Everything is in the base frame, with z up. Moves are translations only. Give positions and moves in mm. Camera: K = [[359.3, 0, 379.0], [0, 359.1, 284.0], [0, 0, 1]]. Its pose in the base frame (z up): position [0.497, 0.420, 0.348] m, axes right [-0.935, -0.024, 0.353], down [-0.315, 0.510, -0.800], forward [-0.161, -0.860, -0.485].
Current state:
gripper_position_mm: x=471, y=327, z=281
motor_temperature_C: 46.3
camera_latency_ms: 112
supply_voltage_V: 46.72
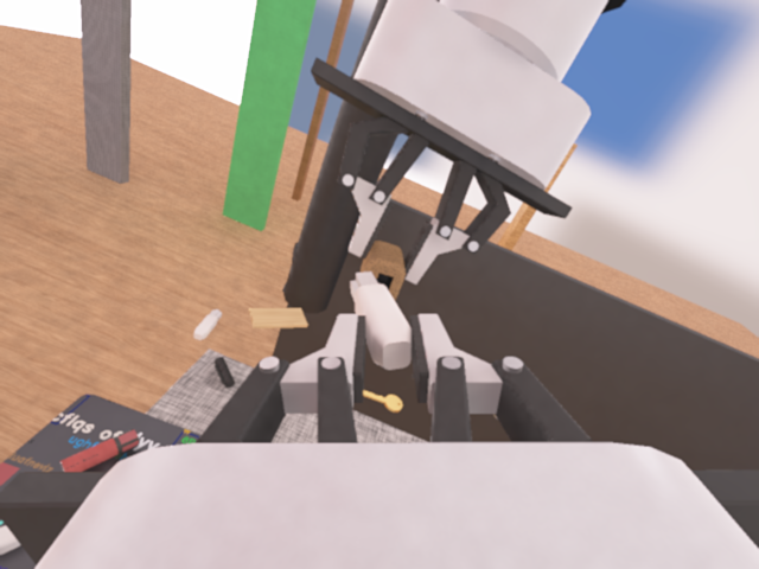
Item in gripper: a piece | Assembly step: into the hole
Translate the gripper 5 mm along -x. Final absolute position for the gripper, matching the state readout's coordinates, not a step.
x=466, y=327, z=281
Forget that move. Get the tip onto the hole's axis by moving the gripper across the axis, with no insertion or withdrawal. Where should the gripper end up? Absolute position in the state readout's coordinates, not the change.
x=462, y=327, z=279
